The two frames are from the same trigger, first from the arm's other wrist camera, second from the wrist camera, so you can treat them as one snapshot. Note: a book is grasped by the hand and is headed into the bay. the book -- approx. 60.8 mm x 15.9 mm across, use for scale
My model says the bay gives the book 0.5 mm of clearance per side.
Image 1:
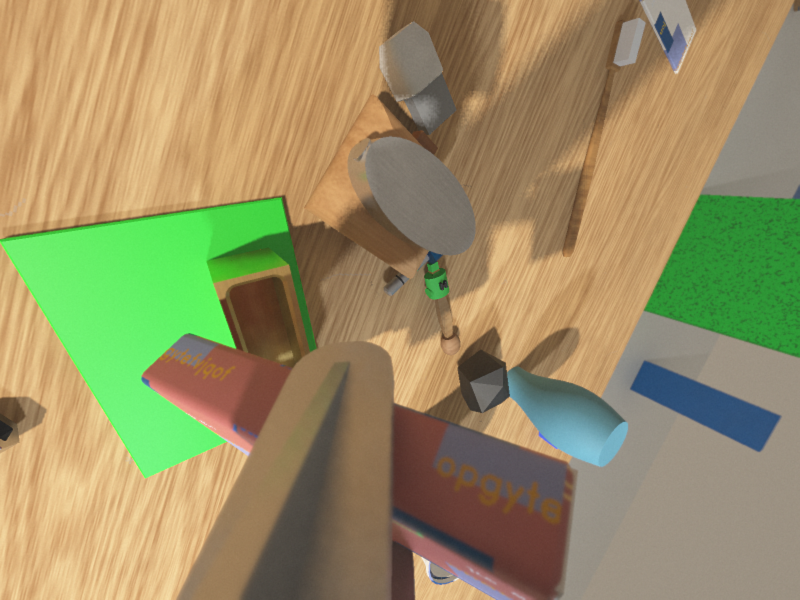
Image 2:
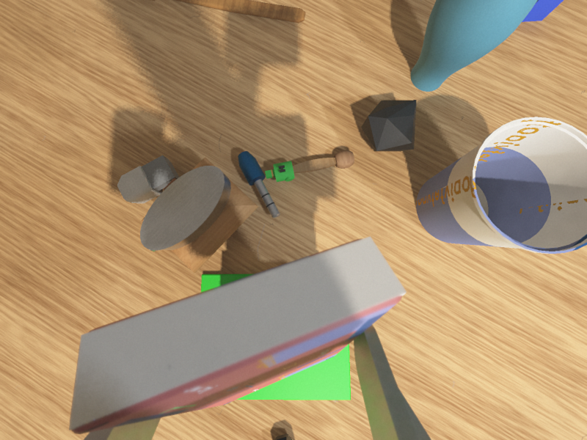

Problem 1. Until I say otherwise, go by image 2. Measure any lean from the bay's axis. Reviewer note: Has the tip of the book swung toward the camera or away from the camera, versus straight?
The tip has swung 28° away from the camera.
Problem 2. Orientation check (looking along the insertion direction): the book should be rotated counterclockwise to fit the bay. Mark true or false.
False
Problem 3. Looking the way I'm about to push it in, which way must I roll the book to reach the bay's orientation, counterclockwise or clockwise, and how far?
Clockwise, 20°.
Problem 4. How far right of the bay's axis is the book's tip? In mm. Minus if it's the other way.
+8.8
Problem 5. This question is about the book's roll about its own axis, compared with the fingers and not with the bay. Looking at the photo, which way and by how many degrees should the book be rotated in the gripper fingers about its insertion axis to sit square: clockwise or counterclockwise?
clockwise, 20°
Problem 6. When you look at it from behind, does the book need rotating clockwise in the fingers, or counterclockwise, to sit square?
clockwise
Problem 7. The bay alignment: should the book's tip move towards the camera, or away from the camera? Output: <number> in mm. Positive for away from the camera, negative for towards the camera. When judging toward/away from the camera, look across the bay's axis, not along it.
-16.9
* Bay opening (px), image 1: (278, 361)
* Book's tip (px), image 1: (230, 408)
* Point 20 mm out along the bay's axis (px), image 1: (293, 390)
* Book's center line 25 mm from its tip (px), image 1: (285, 434)
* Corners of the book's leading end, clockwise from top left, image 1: (138, 374), (184, 332), (288, 429), (264, 463)
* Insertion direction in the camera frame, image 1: [-0.53, -0.31, 0.79]
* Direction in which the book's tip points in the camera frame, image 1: [-0.87, -0.15, 0.47]
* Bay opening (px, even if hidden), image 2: (270, 318)
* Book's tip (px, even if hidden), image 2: (277, 362)
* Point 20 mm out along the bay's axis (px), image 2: (266, 330)
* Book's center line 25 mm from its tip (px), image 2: (273, 356)
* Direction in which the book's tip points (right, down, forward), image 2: [0.00, 0.58, 0.81]
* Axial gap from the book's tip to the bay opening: 9.6 mm
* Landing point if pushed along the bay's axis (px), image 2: (278, 354)
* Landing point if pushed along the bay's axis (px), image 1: (227, 392)
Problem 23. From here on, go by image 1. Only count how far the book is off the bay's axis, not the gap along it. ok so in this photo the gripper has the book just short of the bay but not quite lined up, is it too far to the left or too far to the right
too far to the left
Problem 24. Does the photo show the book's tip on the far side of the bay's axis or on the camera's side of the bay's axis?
Far side
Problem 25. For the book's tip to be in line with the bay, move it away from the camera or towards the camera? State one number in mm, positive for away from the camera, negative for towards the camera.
-4.1
